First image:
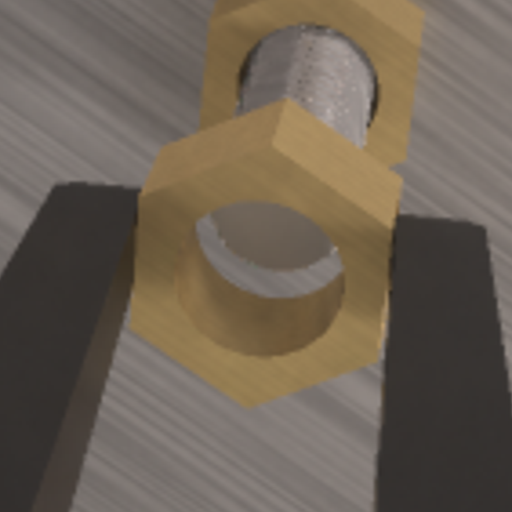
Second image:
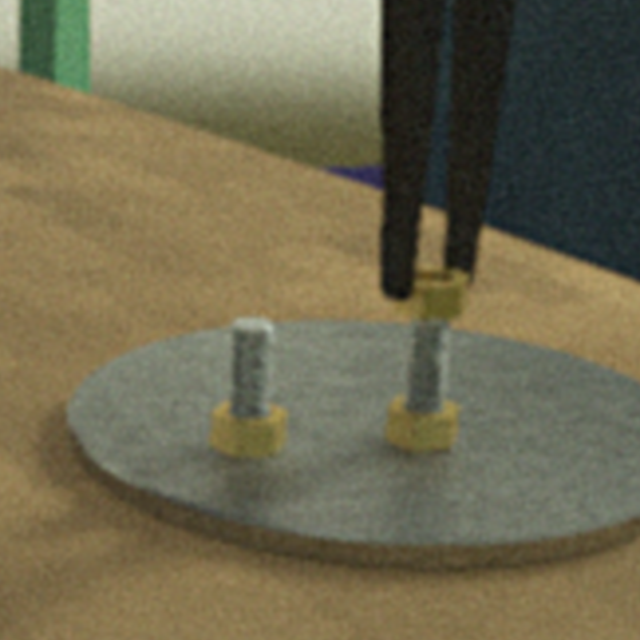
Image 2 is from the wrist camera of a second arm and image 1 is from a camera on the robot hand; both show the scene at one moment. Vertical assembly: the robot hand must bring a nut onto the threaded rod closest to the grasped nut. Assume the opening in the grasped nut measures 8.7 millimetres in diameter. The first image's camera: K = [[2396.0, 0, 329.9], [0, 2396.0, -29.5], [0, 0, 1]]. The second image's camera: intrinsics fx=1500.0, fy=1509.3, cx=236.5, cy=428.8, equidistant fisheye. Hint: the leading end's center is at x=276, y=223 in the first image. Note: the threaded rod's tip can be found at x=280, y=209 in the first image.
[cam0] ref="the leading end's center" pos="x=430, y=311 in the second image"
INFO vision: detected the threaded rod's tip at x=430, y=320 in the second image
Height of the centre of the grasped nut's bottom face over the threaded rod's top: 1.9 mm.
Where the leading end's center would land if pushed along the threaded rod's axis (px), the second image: x=430, y=320
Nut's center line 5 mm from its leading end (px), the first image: x=263, y=264
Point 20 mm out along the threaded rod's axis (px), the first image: x=237, y=389
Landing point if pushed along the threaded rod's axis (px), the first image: x=279, y=209
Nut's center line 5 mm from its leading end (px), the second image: x=431, y=285
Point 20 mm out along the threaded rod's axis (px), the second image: x=437, y=217

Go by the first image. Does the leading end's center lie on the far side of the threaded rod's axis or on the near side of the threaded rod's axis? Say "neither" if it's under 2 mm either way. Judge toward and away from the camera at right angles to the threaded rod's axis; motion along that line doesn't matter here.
neither
